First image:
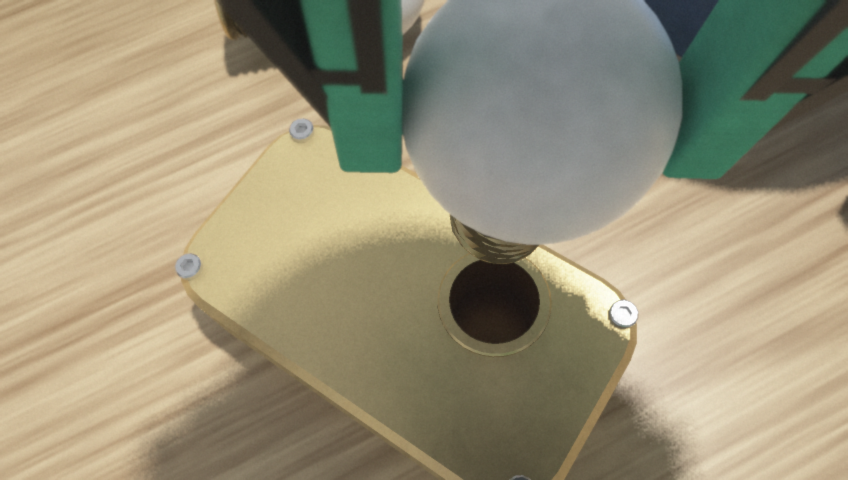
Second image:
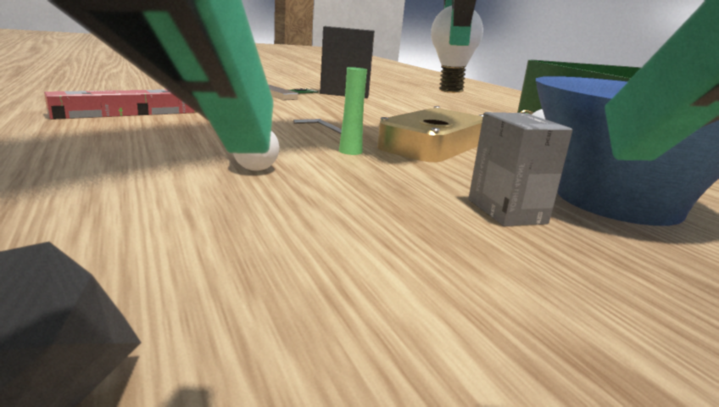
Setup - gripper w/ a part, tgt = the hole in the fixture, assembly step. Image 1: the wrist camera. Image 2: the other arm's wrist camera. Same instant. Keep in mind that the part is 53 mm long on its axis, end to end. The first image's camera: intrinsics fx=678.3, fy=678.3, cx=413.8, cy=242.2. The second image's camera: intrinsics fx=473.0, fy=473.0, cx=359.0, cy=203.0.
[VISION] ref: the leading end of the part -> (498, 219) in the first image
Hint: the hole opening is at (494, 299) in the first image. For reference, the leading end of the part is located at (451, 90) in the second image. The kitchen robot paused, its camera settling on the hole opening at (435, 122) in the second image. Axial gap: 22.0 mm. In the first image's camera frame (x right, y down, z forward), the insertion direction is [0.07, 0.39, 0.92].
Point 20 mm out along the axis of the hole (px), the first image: (499, 262)
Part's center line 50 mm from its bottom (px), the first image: (558, 41)
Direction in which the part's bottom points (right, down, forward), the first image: [0.00, 0.33, 0.95]
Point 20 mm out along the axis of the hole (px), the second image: (440, 92)
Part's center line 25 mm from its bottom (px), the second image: (454, 51)
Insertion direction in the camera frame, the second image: [-0.08, 0.93, 0.37]
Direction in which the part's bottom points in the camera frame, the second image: [-0.01, 0.90, 0.43]
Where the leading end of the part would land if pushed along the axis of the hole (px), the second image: (446, 123)
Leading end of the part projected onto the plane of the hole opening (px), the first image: (493, 265)

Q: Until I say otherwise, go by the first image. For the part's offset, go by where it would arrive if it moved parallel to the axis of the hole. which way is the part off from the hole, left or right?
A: left

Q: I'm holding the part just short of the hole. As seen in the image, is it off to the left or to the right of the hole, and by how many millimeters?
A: To the left, 1.0 mm

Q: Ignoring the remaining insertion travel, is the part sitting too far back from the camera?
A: Yes.

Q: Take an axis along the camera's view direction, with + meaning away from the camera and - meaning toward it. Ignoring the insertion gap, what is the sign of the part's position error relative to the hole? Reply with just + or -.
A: +

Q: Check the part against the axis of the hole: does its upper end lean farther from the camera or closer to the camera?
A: Closer

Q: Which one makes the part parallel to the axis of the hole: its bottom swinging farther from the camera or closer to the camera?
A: Closer

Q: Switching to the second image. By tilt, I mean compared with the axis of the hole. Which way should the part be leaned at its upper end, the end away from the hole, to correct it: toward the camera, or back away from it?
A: Back away from it
